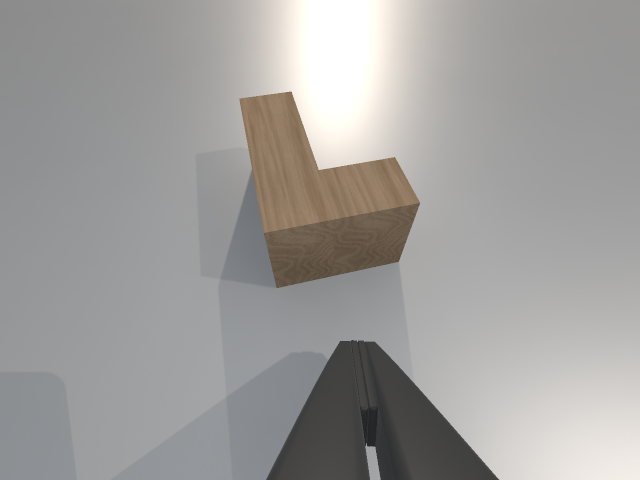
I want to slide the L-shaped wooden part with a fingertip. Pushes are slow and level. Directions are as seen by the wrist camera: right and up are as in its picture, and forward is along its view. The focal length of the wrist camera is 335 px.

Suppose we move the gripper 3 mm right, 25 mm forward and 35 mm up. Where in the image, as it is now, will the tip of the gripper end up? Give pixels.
(357, 235)

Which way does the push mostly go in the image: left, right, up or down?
up

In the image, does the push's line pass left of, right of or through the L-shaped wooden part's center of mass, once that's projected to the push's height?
Right of it

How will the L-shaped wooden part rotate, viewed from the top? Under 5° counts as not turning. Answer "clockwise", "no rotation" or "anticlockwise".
anticlockwise
